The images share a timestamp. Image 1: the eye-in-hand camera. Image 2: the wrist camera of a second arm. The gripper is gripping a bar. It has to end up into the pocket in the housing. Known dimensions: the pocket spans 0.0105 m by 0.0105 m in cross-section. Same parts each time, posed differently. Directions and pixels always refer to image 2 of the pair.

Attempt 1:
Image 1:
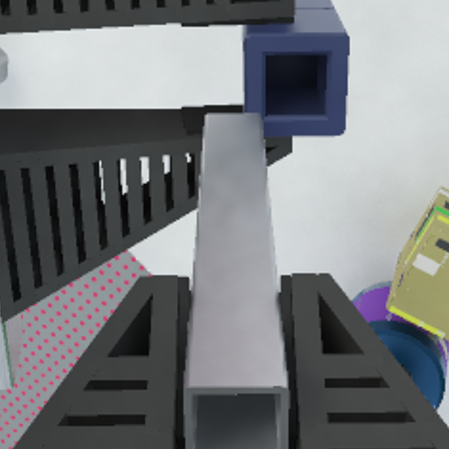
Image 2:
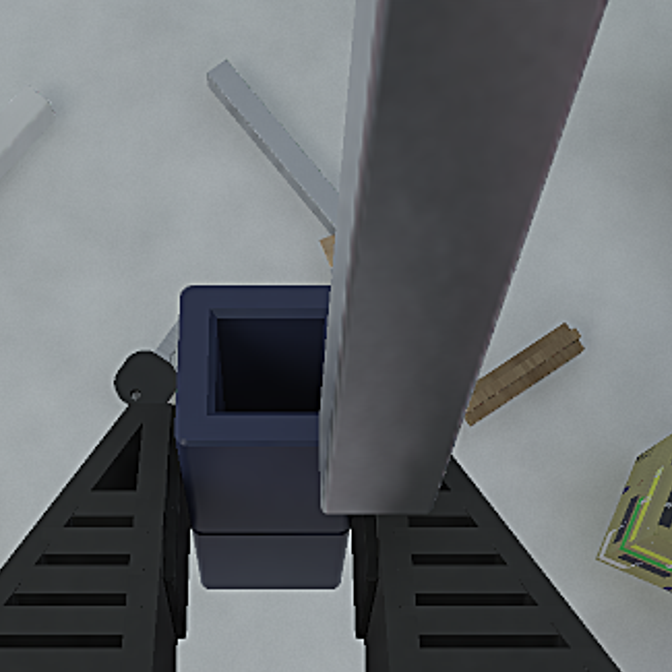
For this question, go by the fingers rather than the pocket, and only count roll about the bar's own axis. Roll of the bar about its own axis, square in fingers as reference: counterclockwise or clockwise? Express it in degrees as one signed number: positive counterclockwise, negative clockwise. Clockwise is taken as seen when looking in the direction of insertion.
0
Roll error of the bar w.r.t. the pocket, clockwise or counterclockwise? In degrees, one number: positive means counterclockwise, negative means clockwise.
0
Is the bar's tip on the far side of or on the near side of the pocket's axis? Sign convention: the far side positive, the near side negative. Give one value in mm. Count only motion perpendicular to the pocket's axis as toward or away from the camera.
-9.9
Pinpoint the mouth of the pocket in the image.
[270, 360]

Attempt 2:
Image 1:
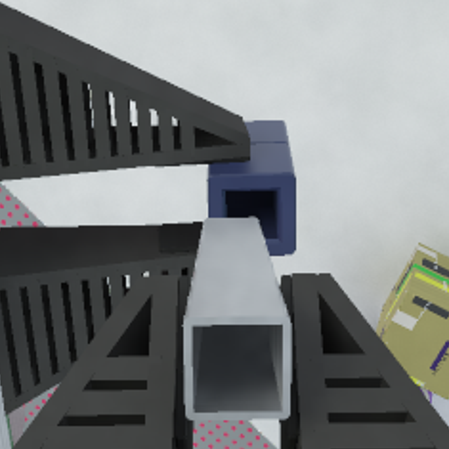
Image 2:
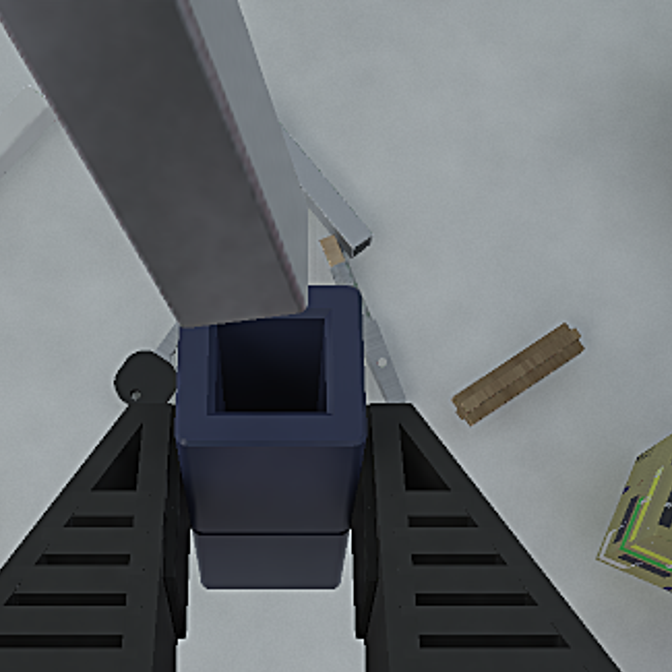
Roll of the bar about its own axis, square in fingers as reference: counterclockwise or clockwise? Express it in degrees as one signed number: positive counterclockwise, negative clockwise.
0
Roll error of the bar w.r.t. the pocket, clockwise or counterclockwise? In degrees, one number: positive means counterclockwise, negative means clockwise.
-1
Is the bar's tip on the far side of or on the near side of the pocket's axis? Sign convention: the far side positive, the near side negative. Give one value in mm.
-4.1
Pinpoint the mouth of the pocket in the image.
[270, 360]

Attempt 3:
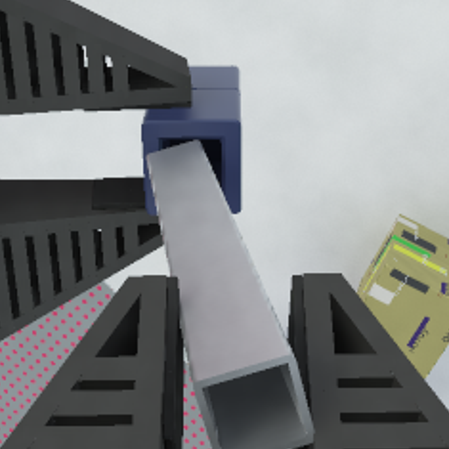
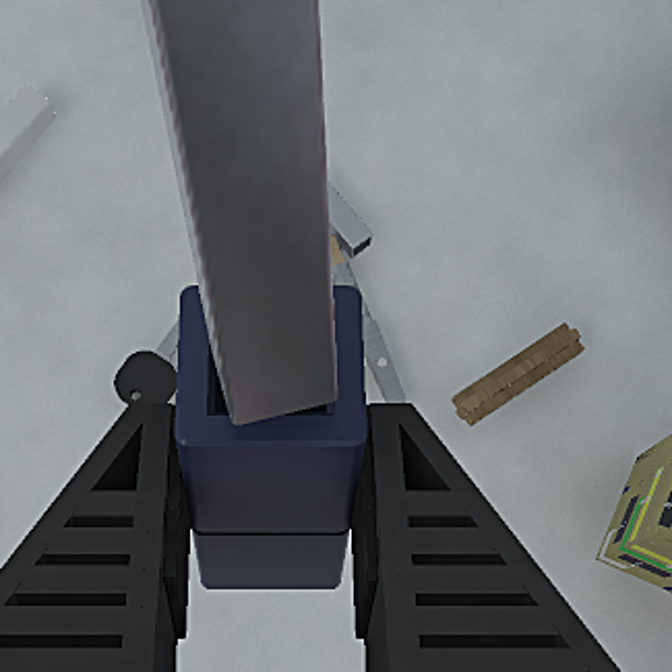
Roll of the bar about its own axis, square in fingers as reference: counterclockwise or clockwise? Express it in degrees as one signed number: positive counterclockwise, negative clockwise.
14
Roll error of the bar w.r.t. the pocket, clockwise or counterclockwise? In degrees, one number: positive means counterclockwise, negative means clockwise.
14
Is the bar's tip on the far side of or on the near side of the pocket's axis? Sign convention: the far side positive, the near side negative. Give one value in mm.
-2.2
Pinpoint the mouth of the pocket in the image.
[270, 360]
